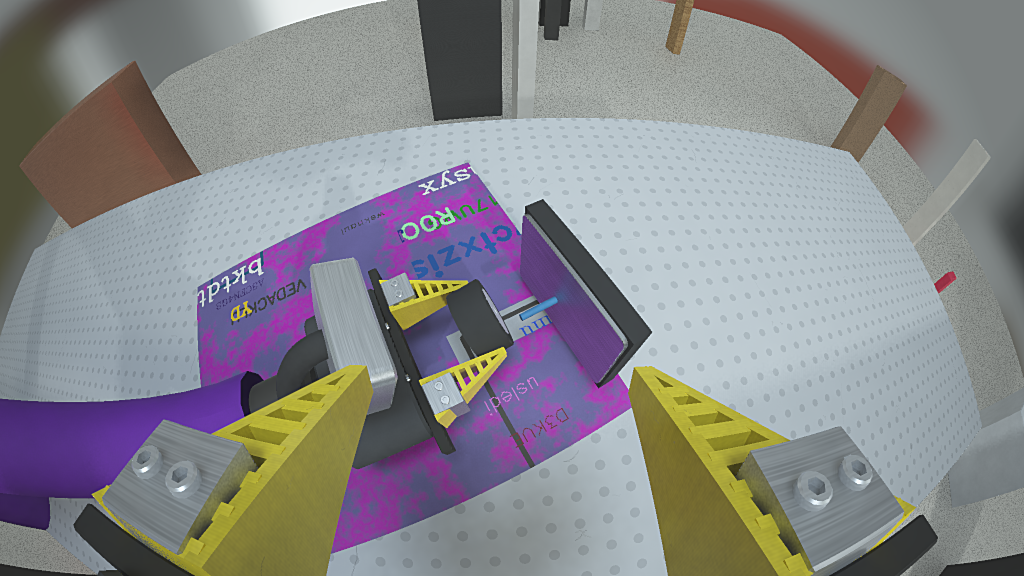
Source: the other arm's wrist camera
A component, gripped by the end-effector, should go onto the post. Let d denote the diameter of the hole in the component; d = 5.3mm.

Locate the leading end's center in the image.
(495,311)
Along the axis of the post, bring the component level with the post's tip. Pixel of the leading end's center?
(515,301)
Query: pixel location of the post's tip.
(520,317)
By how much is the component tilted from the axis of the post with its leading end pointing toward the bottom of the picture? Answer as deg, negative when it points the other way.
-3
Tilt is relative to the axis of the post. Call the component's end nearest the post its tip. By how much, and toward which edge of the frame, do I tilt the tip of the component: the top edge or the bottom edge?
3° toward the bottom edge
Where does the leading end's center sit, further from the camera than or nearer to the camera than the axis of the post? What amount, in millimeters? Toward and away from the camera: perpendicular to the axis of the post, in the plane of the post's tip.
Unclear from this view: somewhere between 13.0 mm nearer and 2.0 mm nearer. A closer look or another angle would help.
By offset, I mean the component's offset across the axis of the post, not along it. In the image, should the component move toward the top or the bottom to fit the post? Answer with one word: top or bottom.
bottom
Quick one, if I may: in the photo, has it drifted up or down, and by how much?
Up, 10.3 mm
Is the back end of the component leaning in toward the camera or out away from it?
away
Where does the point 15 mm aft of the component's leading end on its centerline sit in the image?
(473,323)
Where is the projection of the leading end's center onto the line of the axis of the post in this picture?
(501,327)
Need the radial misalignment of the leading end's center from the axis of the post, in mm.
12.2
